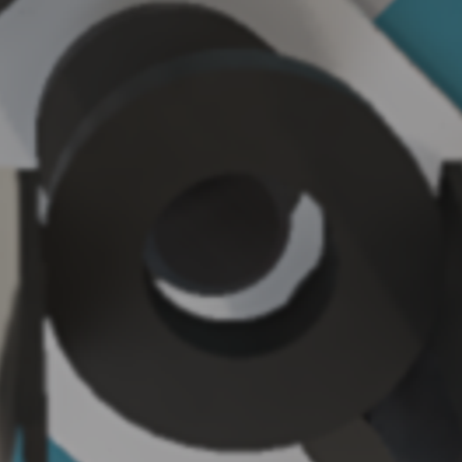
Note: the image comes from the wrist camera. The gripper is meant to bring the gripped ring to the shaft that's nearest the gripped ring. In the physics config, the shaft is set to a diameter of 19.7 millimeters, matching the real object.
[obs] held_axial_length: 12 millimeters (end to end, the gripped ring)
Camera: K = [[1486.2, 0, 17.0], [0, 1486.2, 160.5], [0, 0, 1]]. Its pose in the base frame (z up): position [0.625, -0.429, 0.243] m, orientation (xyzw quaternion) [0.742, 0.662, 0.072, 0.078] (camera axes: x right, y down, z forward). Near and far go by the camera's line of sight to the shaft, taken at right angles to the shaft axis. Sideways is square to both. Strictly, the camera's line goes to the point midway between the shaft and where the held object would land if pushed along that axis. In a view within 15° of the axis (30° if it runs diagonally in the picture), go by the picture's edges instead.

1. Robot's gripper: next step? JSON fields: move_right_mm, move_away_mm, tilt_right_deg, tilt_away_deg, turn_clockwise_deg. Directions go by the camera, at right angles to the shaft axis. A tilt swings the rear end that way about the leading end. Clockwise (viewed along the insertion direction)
{"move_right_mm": -1.2, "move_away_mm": 2.3, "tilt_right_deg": 4, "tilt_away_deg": 0, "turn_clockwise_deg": 0}
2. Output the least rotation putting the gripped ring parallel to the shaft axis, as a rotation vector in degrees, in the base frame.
[-4, -1, 0]
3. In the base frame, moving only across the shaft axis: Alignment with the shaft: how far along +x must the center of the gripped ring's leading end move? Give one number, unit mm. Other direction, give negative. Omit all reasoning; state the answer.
2.5
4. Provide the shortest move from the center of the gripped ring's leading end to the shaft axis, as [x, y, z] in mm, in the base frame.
[2.5, -0.2, 0.0]
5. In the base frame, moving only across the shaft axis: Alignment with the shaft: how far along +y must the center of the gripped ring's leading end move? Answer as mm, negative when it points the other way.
-0.2
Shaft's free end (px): [216, 226]
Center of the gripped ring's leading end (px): [231, 233]
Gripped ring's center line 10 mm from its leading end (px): [238, 259]
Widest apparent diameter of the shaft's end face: 127 px
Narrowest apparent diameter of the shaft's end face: 121 px
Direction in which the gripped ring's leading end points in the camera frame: [0.06, -0.24, 0.97]
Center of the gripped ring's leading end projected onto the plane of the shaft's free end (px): [216, 206]
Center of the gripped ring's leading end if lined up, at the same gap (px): [231, 255]
